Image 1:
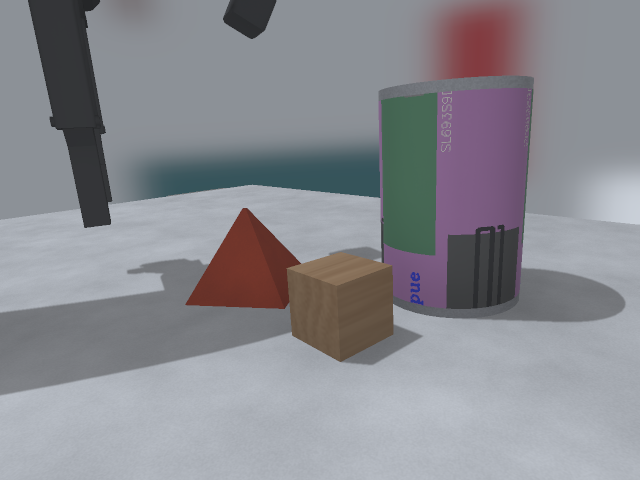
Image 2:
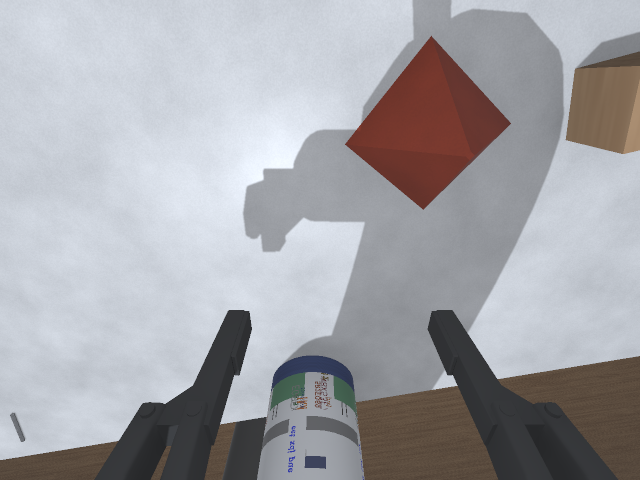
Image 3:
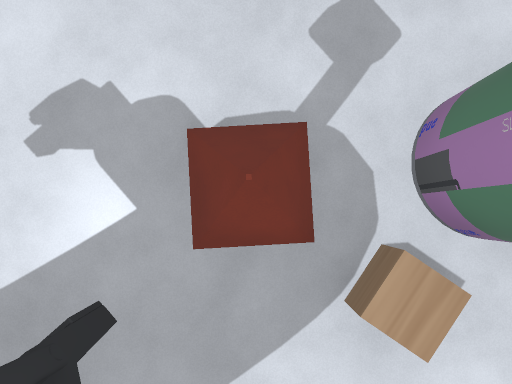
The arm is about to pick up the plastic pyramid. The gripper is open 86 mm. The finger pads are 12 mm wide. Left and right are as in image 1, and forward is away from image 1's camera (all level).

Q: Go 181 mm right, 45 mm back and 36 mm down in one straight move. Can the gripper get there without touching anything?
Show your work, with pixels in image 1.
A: Path of the gripper's tip: (101, 211) to (412, 277)
Height above the table: 52 mm to 16 mm
After 100 mm, a finger hits the cube at (298, 264).
Answer: No.
